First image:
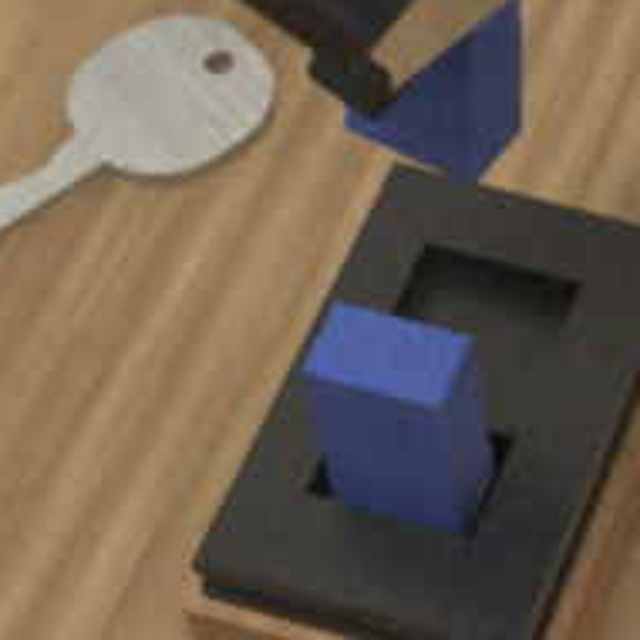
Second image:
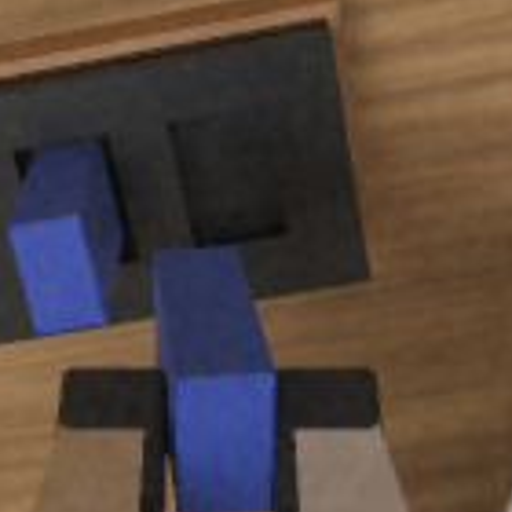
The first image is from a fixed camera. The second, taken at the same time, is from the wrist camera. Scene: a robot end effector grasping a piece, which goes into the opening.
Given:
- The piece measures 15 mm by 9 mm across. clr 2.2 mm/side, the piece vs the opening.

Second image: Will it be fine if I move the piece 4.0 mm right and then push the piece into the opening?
No. Tilt the piece's rear end 7 degrees left, pivoting on its tip. Roll it 11 degrees counterclockwise, as seen from its rear end. Then make that move, and guide it straight in.
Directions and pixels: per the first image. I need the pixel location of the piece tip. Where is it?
(434, 132)
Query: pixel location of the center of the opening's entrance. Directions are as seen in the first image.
(482, 308)
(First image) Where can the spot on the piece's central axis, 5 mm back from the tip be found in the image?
(432, 97)
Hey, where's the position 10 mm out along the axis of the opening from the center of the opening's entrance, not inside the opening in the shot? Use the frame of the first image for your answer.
(474, 257)
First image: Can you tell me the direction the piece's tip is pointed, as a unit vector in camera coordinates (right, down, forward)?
[-0.07, 0.66, 0.74]
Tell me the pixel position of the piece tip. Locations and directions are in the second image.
(195, 308)
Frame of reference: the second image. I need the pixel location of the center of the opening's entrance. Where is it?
(229, 179)
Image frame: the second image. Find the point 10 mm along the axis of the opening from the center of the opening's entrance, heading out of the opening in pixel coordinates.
(230, 207)
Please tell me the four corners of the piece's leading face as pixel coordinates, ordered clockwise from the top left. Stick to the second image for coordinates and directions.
(152, 249), (236, 245), (235, 365), (155, 370)
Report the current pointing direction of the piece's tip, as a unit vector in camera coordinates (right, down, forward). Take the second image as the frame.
[-0.12, -0.40, 0.91]
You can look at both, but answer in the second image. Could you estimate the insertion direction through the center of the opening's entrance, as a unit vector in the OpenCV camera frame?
[0.00, -0.39, 0.92]
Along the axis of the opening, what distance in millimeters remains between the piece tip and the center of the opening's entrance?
37.4 mm
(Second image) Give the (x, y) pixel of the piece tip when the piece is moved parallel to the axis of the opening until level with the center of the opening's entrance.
(200, 184)
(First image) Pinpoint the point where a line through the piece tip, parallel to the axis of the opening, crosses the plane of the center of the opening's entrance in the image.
(469, 337)
